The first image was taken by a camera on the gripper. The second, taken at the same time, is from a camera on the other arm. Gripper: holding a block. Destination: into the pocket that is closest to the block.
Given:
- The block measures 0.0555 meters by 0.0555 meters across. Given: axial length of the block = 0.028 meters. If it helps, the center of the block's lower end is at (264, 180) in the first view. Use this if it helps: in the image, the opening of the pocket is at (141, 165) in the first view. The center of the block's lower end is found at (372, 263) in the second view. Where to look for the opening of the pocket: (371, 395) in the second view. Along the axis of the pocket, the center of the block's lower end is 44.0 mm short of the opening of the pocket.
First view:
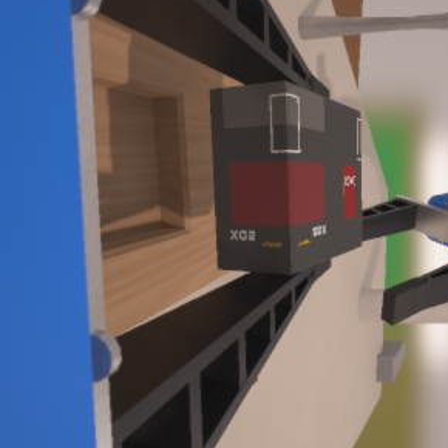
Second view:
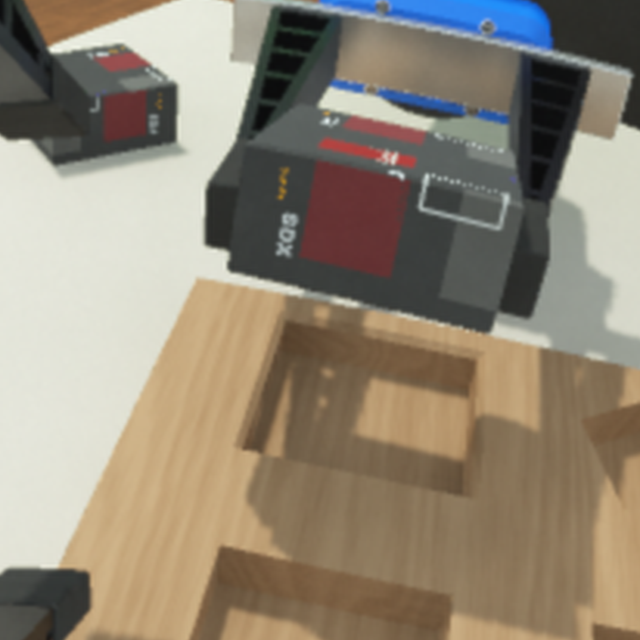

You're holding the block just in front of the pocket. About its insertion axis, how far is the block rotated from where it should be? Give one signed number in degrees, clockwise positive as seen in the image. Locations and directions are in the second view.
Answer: +2.7°
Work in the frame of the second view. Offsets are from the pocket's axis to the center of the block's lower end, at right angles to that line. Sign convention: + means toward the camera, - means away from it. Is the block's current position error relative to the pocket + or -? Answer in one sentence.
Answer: The error is +.
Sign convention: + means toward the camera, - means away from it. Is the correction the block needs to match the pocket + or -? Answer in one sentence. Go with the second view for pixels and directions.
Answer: The correction is -.
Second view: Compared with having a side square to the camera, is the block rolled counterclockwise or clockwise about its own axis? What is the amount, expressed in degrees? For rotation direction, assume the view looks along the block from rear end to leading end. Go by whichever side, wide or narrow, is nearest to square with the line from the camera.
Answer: 2.7° clockwise
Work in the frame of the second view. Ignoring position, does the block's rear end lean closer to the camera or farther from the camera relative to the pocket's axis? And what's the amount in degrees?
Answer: 12.8° farther
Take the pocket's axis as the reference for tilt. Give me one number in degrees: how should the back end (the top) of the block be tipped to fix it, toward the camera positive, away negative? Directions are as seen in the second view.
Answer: +12.8°
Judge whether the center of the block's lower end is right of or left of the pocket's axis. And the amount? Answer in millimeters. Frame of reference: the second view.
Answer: 6 mm left
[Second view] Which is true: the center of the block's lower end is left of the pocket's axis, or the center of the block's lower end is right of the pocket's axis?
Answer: left
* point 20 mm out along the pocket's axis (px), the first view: (192, 164)
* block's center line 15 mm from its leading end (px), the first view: (299, 180)
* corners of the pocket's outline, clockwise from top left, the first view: (67, 67), (180, 96), (189, 229), (86, 258)
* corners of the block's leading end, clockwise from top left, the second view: (282, 209), (486, 257), (486, 334), (230, 272)
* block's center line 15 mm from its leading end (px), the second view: (385, 201)
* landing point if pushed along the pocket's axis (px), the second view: (345, 408)
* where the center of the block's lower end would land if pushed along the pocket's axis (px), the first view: (155, 180)
